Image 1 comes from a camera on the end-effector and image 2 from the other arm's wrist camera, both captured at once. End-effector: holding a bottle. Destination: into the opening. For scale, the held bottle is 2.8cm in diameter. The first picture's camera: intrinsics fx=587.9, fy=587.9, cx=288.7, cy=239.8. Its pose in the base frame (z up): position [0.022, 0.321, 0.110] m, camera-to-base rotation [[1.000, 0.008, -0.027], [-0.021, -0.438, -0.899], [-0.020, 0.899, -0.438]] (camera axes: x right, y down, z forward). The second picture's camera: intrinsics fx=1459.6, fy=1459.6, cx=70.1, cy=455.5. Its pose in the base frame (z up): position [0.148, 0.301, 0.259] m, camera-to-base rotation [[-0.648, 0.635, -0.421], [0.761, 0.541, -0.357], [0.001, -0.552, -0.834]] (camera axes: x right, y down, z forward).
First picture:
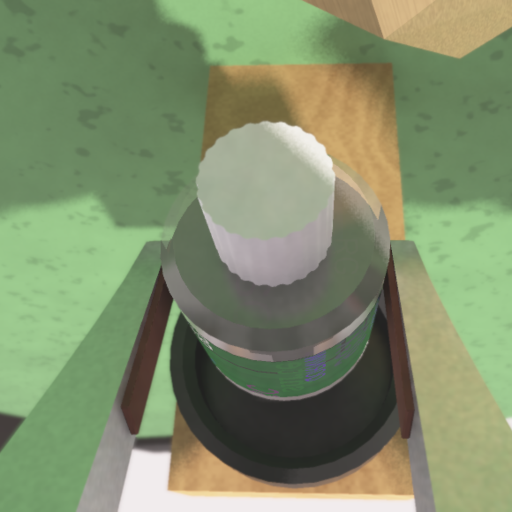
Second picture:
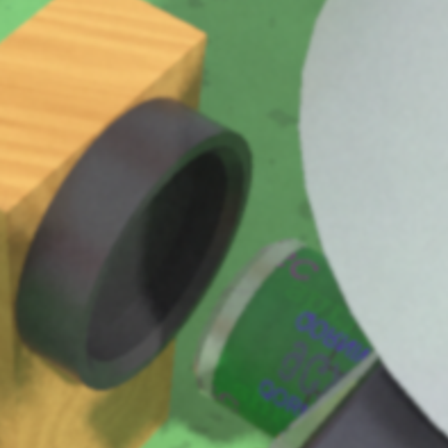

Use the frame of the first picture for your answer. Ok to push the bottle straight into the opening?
Yes. It's lined up and straight, so guide it straight in.
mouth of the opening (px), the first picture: x=293, y=349
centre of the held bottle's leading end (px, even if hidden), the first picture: x=286, y=317
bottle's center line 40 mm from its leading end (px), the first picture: x=267, y=196
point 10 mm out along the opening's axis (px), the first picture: x=291, y=333
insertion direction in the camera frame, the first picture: [0.05, 0.44, 0.90]
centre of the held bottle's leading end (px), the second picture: x=239, y=311
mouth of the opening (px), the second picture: x=167, y=265
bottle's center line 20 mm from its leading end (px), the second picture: x=346, y=375
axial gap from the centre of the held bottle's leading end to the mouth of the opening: 13.8 mm
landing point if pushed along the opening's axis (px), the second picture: x=169, y=269
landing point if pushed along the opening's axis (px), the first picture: x=290, y=341
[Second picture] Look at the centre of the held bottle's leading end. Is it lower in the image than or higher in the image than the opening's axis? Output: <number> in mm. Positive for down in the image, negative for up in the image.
0.4
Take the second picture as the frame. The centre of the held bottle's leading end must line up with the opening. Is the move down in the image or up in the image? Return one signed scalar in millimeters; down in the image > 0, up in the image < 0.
-0.4
